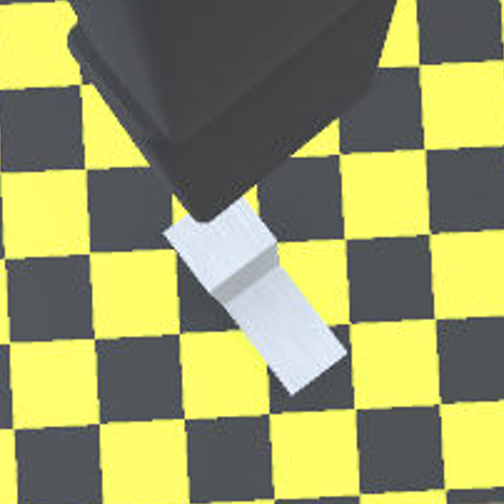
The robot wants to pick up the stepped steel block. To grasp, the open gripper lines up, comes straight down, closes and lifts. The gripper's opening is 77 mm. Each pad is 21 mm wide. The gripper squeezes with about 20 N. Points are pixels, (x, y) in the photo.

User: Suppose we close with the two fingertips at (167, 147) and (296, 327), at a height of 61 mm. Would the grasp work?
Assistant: Yes
